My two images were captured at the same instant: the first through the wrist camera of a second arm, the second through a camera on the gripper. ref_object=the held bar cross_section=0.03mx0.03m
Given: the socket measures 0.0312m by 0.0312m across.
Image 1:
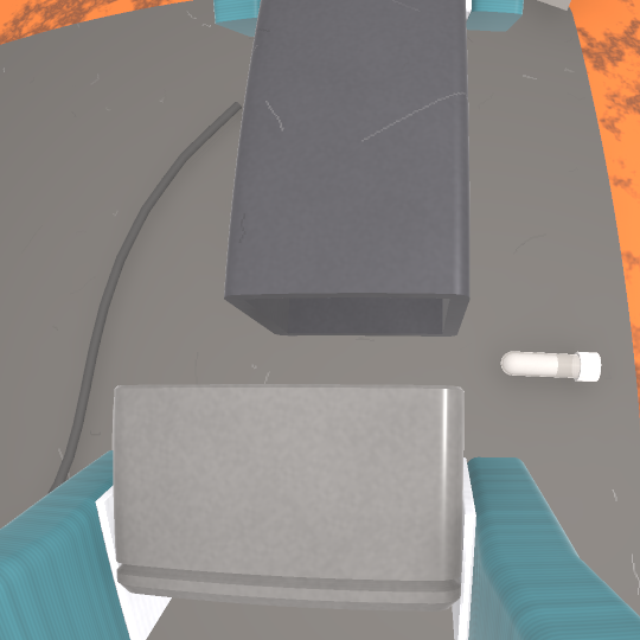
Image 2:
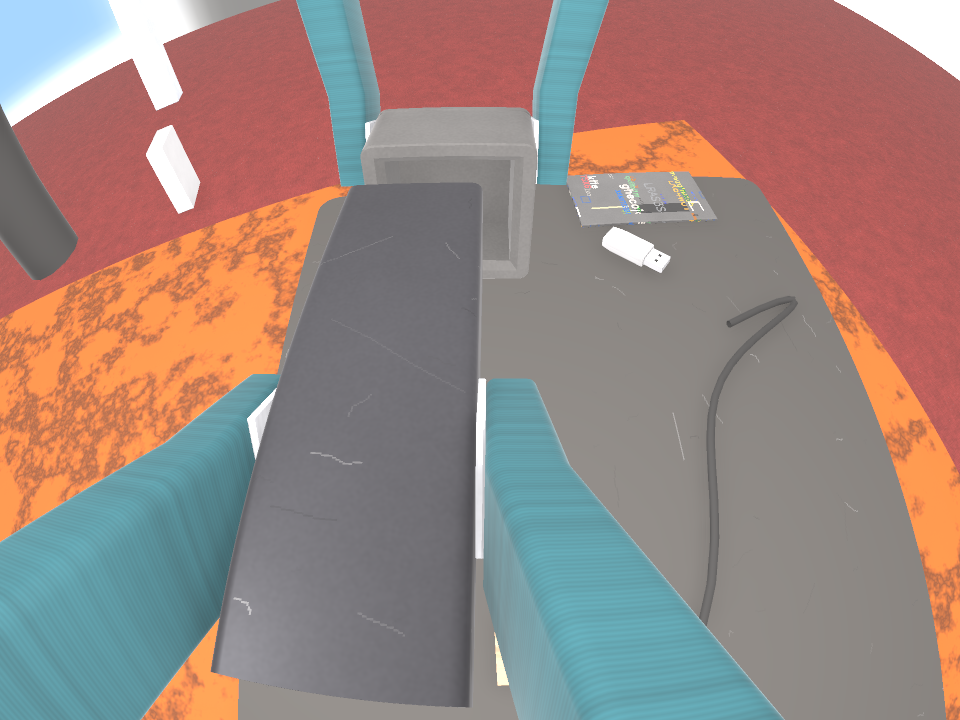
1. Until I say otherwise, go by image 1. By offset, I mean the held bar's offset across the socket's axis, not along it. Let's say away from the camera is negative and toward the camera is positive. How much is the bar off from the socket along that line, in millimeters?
+2.7 mm
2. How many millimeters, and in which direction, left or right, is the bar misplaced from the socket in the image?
6.5 mm, right
